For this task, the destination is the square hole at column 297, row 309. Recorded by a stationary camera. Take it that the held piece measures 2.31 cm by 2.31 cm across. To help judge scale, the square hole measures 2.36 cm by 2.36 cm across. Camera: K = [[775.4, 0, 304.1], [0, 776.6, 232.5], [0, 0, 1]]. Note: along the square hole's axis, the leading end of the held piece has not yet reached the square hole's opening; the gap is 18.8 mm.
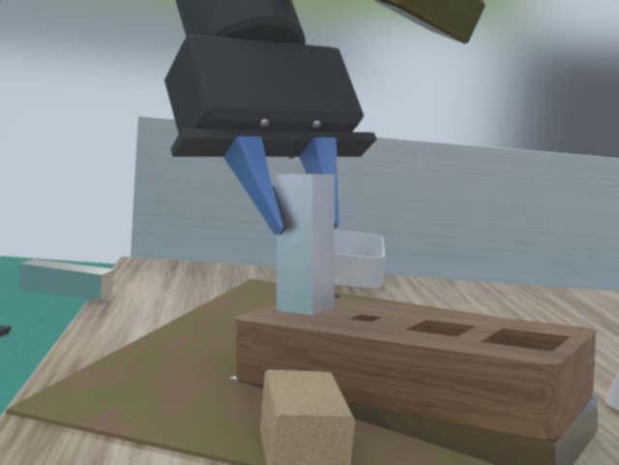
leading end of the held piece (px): [305, 309]
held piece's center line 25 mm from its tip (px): [305, 264]
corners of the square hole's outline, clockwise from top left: [273, 310], [292, 304], [321, 308], [303, 314]
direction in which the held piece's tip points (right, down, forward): [0.00, 0.99, 0.10]
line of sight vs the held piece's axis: 78°
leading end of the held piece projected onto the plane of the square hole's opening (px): [305, 342]
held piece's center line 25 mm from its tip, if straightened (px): [305, 264]
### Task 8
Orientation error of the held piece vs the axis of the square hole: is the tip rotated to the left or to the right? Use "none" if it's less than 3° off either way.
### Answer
none
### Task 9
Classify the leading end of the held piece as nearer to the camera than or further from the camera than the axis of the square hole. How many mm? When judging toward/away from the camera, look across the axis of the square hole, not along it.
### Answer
Hard to tell from this view: somewhere between 99.0 mm nearer and 85.0 mm nearer. I'd look again from closer, or from another side.
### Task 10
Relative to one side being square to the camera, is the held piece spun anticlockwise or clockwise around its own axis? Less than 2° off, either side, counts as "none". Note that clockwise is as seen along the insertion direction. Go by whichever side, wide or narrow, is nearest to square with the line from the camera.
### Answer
clockwise
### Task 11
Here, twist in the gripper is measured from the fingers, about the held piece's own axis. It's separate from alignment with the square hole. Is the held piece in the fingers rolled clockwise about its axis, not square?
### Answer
no
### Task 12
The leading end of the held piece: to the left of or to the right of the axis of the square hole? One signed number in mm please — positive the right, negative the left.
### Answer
4.8
